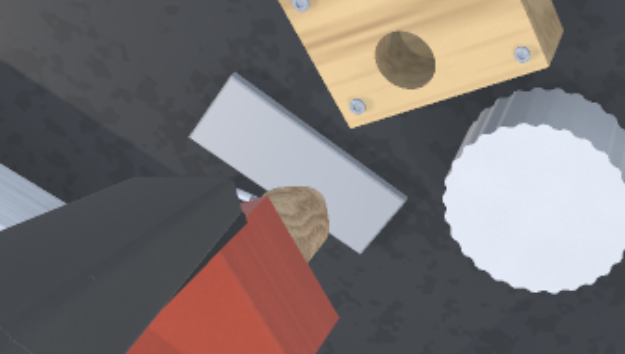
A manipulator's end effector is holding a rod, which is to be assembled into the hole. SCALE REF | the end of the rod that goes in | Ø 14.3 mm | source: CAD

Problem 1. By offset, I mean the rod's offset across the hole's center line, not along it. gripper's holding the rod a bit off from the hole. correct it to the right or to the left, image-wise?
to the left

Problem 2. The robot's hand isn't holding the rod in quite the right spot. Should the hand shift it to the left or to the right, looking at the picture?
It should shift it to the left.

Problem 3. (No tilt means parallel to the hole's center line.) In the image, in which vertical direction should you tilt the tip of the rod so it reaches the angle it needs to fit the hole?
Up
